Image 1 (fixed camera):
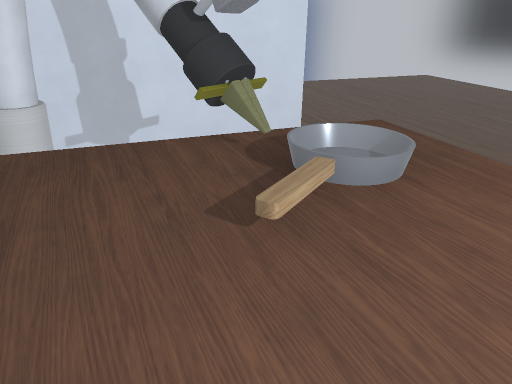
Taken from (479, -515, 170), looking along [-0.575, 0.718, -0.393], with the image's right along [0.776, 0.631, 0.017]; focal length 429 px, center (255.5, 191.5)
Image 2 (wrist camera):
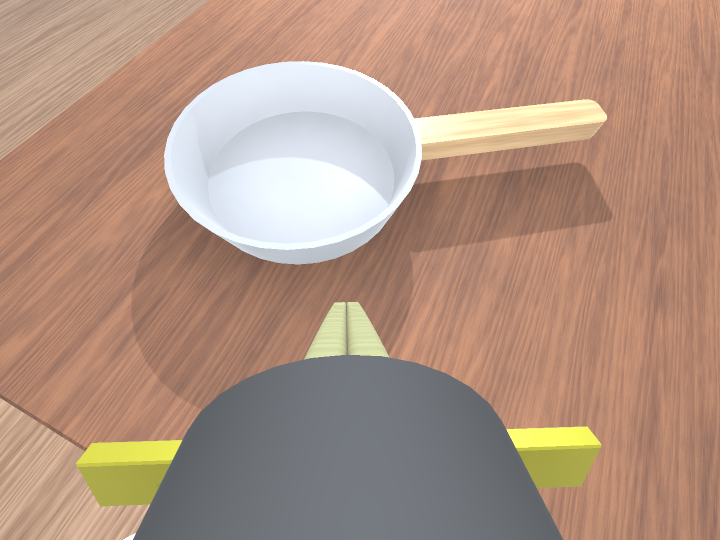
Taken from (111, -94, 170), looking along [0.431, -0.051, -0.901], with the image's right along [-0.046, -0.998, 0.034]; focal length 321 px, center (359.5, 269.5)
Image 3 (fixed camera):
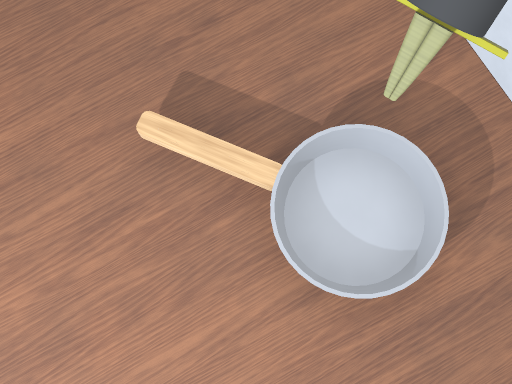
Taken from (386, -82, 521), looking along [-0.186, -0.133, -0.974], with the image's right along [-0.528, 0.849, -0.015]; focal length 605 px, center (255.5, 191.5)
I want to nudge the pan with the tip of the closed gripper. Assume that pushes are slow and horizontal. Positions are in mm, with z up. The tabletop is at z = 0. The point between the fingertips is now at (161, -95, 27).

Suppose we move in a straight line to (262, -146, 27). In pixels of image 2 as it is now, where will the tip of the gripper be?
(424, 145)

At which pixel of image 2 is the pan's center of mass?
(318, 165)

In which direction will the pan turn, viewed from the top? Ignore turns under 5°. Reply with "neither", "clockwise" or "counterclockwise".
counterclockwise

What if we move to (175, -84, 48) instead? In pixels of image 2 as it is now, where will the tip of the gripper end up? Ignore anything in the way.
(319, 257)

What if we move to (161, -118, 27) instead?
(396, 303)

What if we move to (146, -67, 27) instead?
(283, 339)
